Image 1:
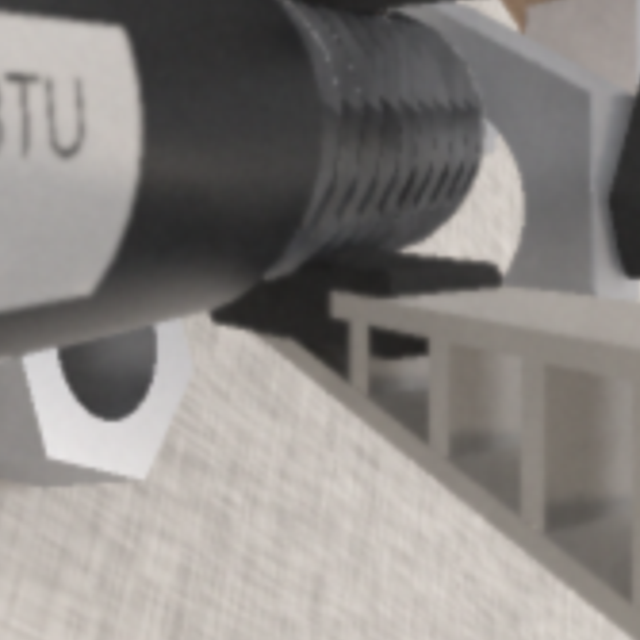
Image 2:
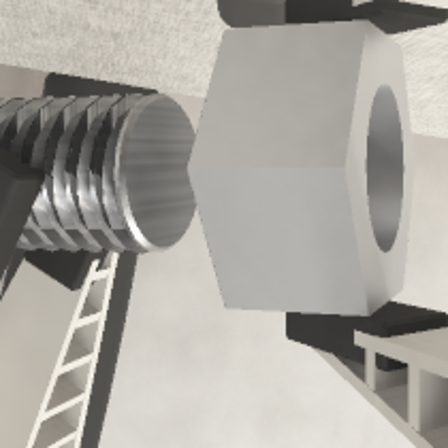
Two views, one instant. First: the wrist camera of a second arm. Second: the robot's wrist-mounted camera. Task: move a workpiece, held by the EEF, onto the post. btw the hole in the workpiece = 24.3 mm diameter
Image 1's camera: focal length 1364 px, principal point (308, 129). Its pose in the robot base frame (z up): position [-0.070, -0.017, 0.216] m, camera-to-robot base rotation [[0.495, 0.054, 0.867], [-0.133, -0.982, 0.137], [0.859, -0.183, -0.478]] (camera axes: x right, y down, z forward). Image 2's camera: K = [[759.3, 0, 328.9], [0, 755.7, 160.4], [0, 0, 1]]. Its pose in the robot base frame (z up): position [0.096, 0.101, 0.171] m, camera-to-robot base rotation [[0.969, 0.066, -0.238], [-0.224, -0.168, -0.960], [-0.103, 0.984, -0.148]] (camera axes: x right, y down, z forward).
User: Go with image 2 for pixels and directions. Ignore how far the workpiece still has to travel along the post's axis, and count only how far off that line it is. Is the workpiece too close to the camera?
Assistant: No.
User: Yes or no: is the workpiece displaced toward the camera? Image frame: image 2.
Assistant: No
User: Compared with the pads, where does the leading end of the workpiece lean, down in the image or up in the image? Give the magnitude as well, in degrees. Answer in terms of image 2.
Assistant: 0°
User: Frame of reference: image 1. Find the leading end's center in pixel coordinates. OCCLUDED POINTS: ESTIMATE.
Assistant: (409, 204)
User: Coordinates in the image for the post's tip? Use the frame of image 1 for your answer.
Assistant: (373, 130)
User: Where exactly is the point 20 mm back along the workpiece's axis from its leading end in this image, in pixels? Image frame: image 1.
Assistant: (471, 196)
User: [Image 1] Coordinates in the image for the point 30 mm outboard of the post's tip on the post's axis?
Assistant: (474, 130)
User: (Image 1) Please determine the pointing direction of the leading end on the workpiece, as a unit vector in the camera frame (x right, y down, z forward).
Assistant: [-0.43, 0.00, -0.90]
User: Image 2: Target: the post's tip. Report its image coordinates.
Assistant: (166, 172)
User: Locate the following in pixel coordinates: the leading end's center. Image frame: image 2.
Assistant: (254, 168)
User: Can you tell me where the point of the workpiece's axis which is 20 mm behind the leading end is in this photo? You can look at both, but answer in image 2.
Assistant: (384, 167)
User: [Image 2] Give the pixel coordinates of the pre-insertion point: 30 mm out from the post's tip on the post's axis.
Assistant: (367, 172)
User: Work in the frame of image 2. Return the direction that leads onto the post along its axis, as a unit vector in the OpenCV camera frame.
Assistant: [-0.96, 0.01, 0.29]
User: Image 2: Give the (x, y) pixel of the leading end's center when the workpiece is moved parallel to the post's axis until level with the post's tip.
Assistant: (191, 168)
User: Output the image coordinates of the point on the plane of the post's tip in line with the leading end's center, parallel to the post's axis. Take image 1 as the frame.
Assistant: (368, 210)
